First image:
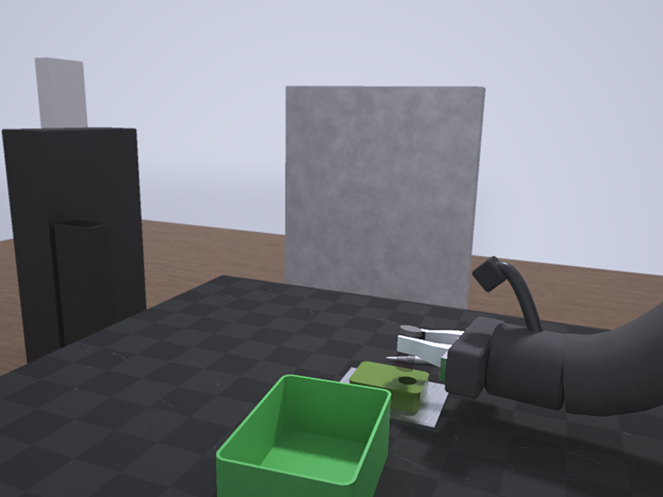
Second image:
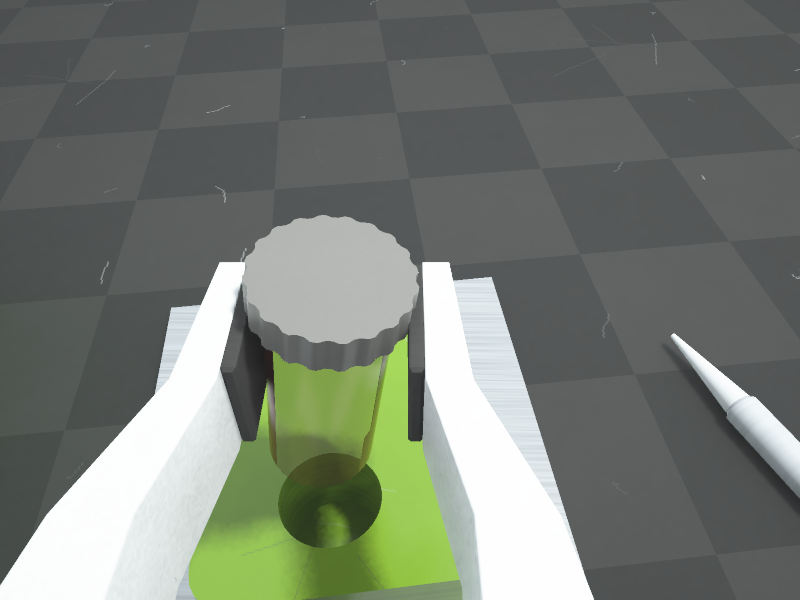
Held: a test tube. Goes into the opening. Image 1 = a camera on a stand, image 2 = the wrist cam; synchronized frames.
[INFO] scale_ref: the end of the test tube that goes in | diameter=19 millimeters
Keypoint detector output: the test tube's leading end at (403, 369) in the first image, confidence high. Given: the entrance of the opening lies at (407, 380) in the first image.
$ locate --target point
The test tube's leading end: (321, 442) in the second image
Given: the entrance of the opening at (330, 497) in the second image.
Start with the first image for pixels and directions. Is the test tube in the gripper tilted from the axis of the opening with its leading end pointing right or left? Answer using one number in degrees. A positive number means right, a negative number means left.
-6

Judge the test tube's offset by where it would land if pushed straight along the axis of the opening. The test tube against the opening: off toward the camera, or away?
away

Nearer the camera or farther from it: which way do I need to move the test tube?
Nearer the camera.

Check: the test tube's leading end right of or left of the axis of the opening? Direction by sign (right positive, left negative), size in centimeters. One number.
-0.46

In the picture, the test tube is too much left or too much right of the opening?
Too much left

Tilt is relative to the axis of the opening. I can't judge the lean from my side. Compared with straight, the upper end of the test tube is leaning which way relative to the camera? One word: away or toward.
away
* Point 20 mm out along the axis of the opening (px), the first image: (408, 363)
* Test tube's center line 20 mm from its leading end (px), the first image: (406, 351)
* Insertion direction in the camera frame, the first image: [-0.02, 0.97, 0.24]
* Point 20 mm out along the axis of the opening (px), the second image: (318, 440)
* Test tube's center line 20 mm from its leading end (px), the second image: (325, 381)
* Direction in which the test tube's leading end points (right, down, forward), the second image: [-0.13, 0.66, 0.74]
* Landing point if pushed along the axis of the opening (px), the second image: (328, 477)
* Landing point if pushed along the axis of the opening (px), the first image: (403, 379)
